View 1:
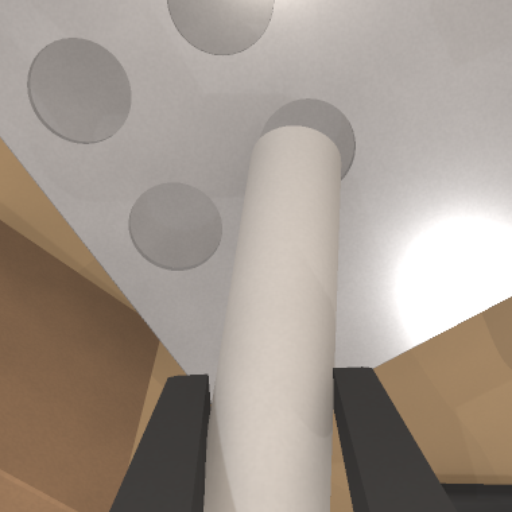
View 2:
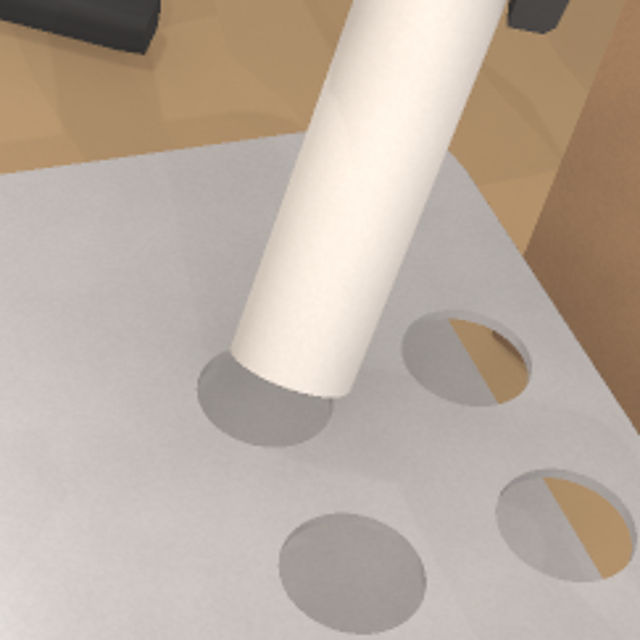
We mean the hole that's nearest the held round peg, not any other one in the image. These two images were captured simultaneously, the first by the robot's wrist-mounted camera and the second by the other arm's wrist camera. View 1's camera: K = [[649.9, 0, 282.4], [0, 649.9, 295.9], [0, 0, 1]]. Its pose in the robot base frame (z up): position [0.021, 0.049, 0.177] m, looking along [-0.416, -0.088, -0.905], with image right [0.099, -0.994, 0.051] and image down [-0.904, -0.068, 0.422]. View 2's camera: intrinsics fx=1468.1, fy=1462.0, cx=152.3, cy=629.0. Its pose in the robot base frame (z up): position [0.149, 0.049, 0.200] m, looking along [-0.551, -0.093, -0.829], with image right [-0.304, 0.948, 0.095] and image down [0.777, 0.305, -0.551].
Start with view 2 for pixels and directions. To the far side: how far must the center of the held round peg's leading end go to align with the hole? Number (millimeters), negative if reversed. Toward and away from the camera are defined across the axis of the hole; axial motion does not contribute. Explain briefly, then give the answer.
View 2: tip at [290, 368], hole at [265, 394]
View 1: tip at [296, 162], hole at [307, 148]
Let g be the gap along the axis, d the offset away from view 2's camera, and s the offset to the right in view 2
s ≈ 2.8 mm
In view 2 it looks 4.6 mm out along the axis: 0.69 g + 0.72 d - 0.01 s = 4.6
In view 1 it looks 1.7 mm out along the axis: 0.23 g + 0.9 d - 0.38 s = 1.7
Solving: g = 4.8 mm, d = 1.9 mm
Answer: -1.9
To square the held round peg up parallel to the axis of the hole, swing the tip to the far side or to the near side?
Far side
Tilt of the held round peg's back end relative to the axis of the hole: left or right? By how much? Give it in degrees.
Right, 7 deg
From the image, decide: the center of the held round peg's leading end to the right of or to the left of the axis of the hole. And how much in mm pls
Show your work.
Tip at [290, 368], hole at [265, 394]
Gap along the axis ≈ 4.8 mm
Pushed straight in, it lands at [285, 390]
Its miss has a component of 18.2 px right
Scale that way ≈ 6.52 px/mm
Offset = 18.2 / 6.52 = 2.8 mm
Answer: Right, 2.8 mm
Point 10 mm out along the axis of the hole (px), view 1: [311, 159]
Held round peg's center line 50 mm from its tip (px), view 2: [417, 32]
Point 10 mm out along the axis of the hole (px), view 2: [276, 348]
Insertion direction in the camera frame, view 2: [-0.10, 0.55, 0.83]
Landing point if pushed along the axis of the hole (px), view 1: [294, 157]
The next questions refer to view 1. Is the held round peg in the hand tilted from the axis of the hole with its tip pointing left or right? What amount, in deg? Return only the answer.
Right, 7 deg
